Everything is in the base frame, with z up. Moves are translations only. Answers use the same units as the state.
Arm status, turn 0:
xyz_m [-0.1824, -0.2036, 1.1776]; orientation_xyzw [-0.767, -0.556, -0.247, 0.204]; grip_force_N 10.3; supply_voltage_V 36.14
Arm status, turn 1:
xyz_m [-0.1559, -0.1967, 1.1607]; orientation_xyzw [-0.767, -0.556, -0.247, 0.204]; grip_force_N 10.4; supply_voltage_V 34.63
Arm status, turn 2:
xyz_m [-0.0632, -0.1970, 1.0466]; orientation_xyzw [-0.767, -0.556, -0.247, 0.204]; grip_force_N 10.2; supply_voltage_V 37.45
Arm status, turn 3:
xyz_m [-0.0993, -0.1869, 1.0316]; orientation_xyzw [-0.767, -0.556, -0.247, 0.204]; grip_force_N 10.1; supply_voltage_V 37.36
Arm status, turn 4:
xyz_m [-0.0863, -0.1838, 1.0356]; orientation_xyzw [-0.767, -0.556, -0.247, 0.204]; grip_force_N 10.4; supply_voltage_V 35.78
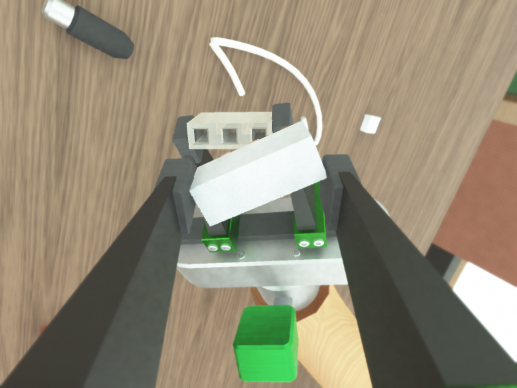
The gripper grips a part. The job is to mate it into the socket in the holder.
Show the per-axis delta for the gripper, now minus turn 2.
[-0.0231, 0.0132, -0.0110]
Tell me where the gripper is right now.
[-0.0863, -0.1838, 1.0356]
